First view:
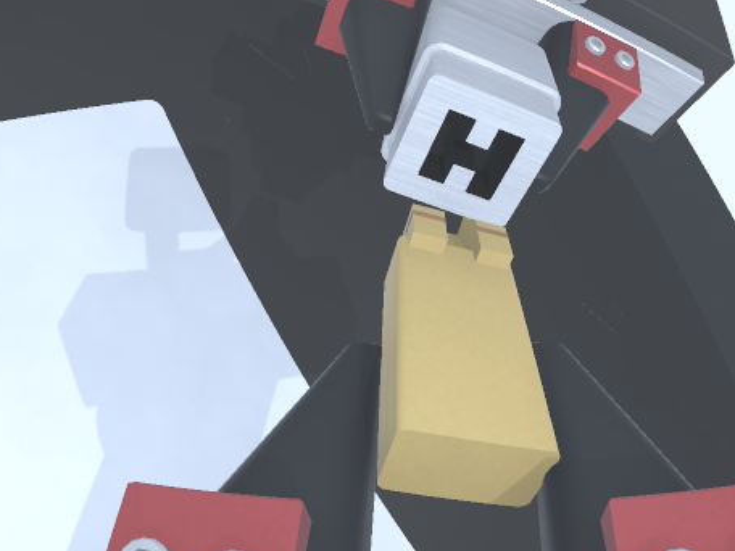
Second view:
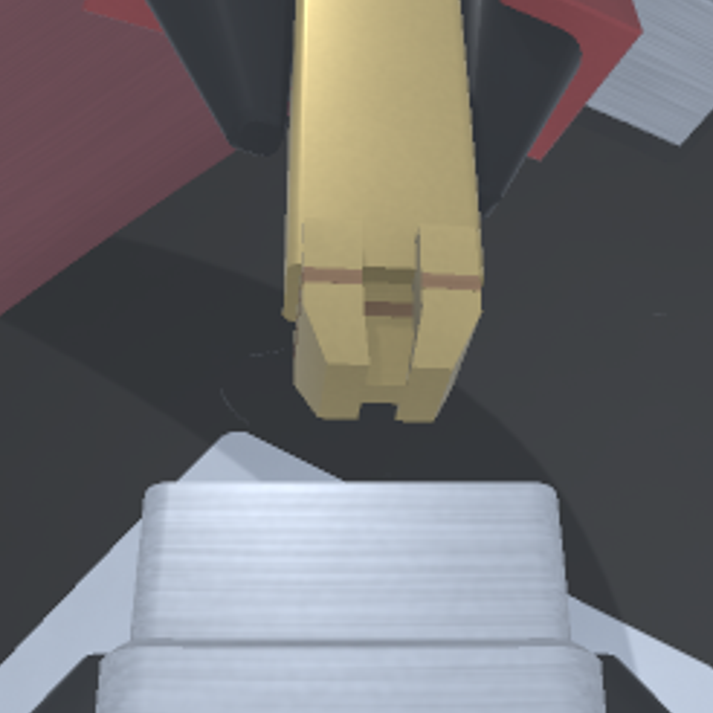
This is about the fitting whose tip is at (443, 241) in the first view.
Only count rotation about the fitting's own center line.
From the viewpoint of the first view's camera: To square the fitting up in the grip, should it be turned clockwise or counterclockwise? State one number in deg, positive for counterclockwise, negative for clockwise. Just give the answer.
+18

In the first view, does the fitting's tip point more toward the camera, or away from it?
Away
